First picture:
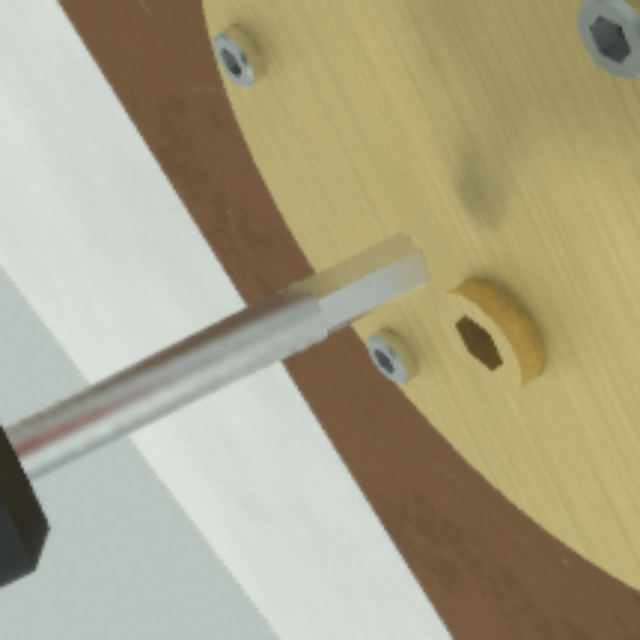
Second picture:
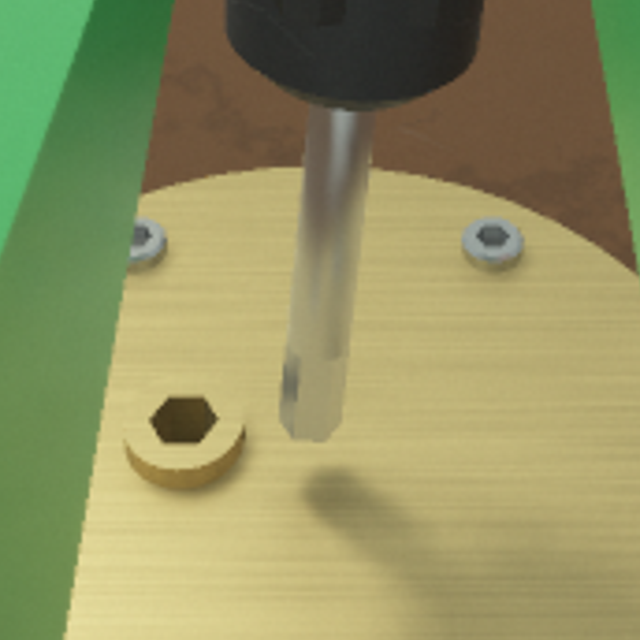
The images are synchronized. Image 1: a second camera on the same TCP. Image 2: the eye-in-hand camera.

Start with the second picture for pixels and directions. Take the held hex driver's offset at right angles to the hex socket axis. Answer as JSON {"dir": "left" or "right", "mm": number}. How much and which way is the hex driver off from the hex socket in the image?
{"dir": "right", "mm": 11.7}

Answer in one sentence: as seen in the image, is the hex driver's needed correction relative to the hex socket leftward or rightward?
Its needed correction is leftward.

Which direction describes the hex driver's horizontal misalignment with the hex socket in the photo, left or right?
Right

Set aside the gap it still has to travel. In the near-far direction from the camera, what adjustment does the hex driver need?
Move it farther from the camera.

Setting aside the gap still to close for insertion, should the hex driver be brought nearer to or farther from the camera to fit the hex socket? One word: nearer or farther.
farther

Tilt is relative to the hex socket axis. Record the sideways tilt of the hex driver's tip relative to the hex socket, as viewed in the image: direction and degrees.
Left, 6°

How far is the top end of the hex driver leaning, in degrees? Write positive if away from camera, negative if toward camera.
+5°

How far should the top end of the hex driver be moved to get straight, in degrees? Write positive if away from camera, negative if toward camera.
-5°

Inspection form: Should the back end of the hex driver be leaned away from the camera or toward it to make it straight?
The back end should be leaned 5° toward the camera.
